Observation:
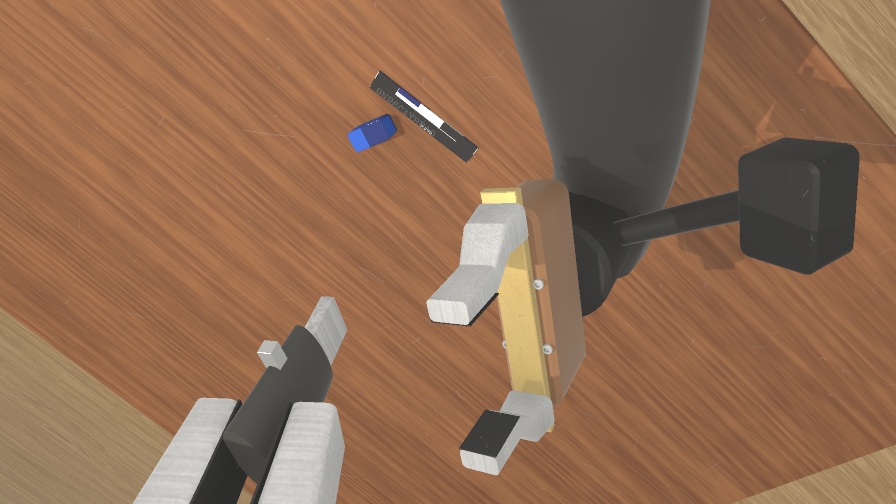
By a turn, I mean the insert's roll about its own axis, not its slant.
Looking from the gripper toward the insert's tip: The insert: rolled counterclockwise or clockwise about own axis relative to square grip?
counterclockwise

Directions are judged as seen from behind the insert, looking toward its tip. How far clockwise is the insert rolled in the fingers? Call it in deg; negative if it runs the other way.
-7

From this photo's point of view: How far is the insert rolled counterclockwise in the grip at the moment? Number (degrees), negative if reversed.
+7
